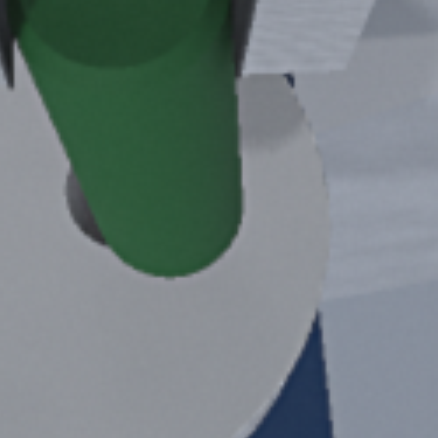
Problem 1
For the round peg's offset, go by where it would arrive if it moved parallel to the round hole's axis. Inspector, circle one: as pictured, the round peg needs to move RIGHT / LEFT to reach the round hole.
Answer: Left
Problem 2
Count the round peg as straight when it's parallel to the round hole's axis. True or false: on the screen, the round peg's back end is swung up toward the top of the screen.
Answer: True
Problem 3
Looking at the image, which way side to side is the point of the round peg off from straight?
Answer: Right
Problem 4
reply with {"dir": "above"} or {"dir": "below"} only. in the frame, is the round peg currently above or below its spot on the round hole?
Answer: {"dir": "below"}
